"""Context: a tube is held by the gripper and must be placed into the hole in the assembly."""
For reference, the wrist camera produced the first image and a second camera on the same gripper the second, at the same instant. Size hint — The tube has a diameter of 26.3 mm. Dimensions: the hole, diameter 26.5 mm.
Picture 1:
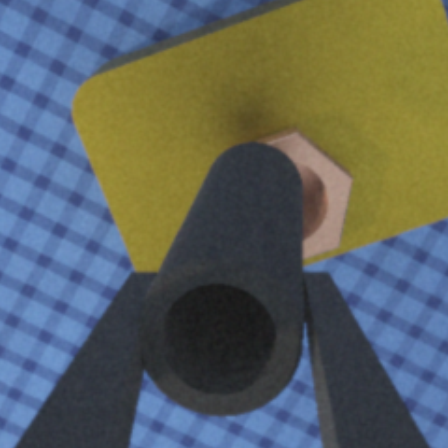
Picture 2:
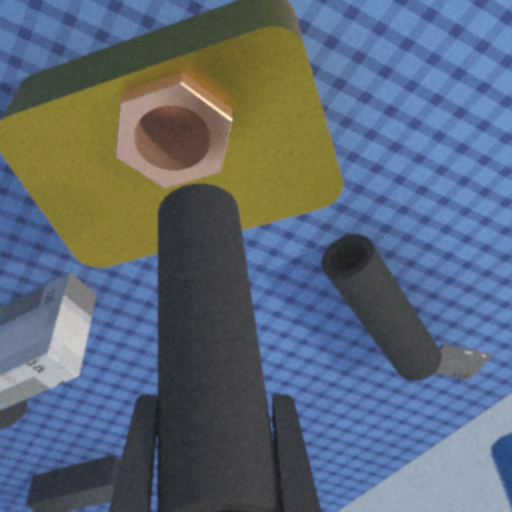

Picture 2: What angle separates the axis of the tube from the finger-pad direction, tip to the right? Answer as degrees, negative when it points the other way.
-4.1
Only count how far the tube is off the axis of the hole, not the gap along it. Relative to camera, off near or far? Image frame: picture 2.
Far
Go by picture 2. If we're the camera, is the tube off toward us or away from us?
away from us
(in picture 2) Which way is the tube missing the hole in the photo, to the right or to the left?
It's missing it to the right.
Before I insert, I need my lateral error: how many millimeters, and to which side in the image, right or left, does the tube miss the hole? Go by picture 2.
10 mm, right
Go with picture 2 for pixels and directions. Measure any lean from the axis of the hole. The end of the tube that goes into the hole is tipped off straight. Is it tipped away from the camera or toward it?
toward
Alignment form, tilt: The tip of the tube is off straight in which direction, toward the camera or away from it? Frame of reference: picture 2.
The tip is off straight by 3.3° toward the camera.
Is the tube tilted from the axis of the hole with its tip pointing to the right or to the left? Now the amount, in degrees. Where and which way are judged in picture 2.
left, 4.4 degrees
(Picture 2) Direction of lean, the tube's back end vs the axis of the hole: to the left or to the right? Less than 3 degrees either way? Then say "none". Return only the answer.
right
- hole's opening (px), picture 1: (283, 203)
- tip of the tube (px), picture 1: (253, 190)
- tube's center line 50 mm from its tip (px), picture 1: (239, 250)
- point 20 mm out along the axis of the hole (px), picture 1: (287, 226)
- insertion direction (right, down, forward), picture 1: [0.00, -0.19, 0.98]
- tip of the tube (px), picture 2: (198, 214)
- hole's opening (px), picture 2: (172, 139)
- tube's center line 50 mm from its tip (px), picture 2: (208, 346)
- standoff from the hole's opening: 26 mm
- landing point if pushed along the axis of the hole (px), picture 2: (200, 168)
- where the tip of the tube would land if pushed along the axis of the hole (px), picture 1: (252, 163)
